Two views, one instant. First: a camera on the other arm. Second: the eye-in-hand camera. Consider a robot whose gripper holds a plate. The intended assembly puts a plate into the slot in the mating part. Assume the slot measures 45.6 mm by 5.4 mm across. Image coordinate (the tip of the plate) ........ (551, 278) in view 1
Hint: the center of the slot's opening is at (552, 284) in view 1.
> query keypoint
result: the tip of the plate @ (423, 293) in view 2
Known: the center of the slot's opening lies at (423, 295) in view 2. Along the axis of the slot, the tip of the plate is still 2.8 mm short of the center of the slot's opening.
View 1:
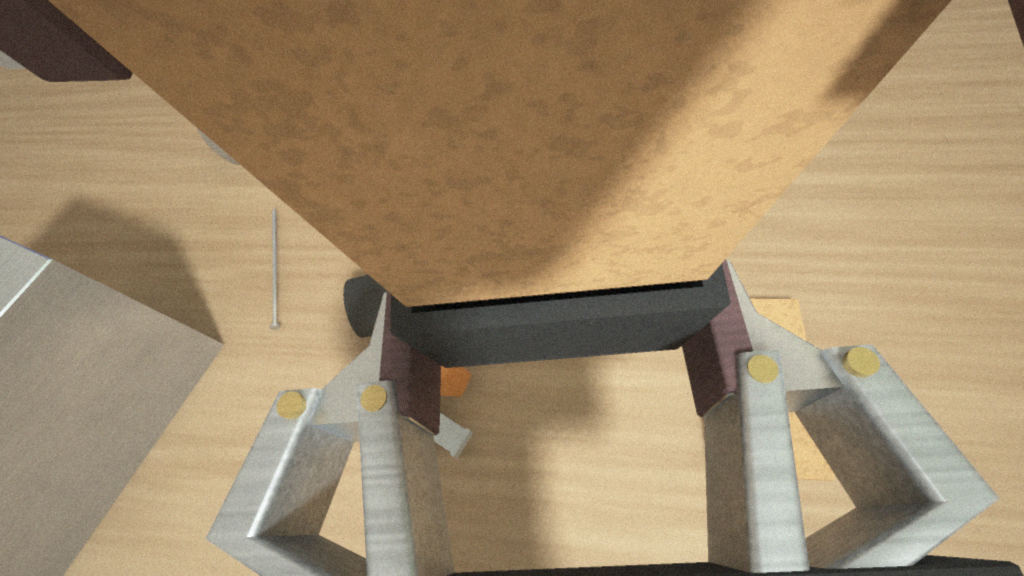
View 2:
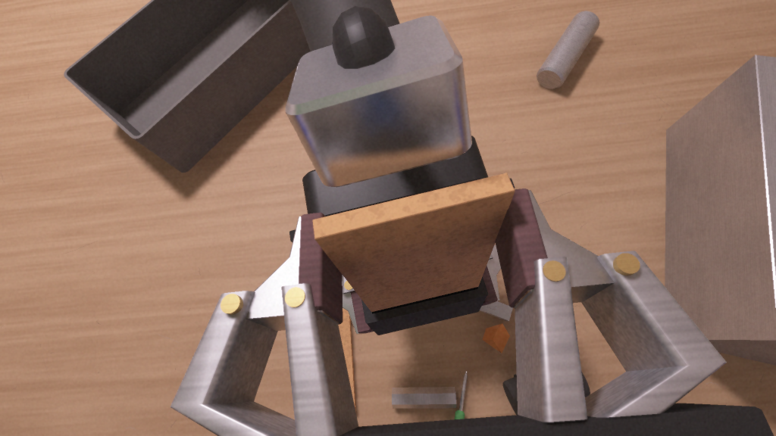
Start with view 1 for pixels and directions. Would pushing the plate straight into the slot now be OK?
Yes. It's lined up and straight, so guide it straight in.

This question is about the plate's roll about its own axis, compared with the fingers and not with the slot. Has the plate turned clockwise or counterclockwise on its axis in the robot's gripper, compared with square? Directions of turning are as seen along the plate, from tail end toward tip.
Counterclockwise
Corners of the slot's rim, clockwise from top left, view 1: (411, 281), (697, 254), (703, 286), (411, 313)
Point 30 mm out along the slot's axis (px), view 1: (542, 185)
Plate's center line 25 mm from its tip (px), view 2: (421, 275)
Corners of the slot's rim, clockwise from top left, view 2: (369, 301), (474, 276), (478, 288), (372, 314)
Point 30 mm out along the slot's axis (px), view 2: (421, 274)
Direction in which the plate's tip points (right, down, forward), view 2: [0.12, 0.44, 0.89]
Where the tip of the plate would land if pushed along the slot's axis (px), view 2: (423, 295)
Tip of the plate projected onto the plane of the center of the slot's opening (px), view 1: (552, 284)
